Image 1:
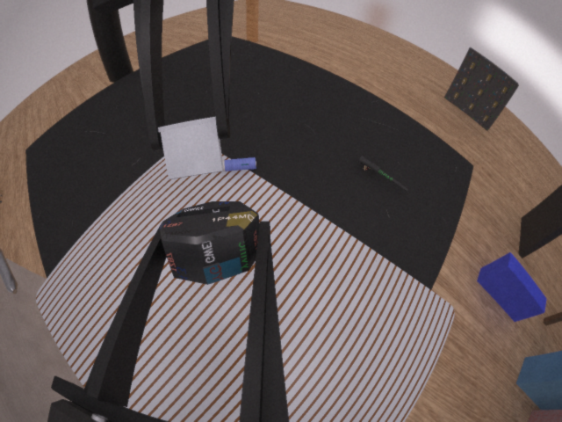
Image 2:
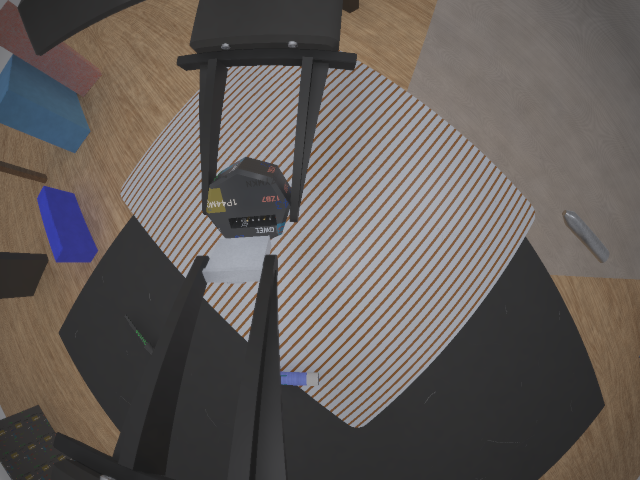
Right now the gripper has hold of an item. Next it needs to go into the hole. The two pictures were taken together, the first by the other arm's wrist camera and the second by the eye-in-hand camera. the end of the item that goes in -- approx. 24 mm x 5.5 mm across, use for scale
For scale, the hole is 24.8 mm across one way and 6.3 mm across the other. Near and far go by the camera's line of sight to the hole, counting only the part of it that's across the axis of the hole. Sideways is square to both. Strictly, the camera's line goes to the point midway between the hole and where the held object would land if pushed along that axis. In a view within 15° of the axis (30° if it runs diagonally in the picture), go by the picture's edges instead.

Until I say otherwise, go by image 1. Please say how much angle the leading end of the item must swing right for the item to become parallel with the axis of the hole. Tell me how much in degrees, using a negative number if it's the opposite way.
0

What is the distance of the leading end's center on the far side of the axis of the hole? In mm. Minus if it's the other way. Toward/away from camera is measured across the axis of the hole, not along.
0.0

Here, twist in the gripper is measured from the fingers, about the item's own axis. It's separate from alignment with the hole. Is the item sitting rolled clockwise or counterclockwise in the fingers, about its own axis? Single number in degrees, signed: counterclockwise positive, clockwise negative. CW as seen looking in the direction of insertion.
3
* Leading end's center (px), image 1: (196, 174)
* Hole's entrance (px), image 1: (203, 211)
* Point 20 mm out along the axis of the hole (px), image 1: (195, 168)
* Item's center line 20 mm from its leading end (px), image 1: (189, 128)
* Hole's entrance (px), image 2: (252, 221)
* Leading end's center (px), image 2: (245, 241)
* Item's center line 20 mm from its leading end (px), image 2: (234, 271)
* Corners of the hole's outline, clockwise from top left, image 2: (228, 218), (275, 214), (277, 225), (231, 228)
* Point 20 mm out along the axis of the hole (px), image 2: (243, 245)
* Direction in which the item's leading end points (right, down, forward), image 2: [0.01, -0.59, 0.81]
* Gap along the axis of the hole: 17.4 mm
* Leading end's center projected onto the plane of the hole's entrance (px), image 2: (252, 221)
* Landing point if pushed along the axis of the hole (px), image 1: (203, 211)

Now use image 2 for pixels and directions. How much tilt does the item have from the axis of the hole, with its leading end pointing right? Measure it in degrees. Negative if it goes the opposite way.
0
